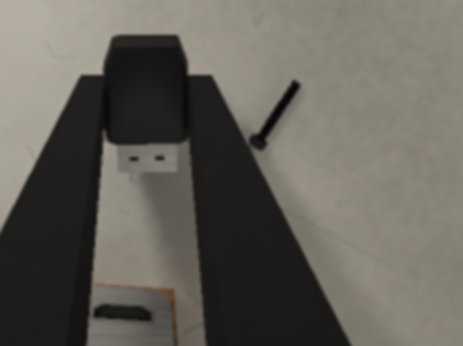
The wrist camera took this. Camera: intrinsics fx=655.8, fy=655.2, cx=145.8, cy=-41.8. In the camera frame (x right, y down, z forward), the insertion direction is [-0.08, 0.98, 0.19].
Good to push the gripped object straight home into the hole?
No. Swing the gripped object's tail end 5° right and 11° to the far side, pivoting on its tip. Move the gripped object 3 mm left and 1 mm to the near side. Then push it straight in.

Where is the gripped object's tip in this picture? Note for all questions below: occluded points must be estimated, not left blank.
(147, 167)

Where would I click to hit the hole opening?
(122, 312)

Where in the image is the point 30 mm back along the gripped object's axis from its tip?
(145, 58)

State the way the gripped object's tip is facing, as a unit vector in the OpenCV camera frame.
[0.01, 0.93, 0.37]

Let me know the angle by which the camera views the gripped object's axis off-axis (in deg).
51°

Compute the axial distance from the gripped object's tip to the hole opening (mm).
40 mm

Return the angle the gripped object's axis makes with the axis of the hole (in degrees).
12°
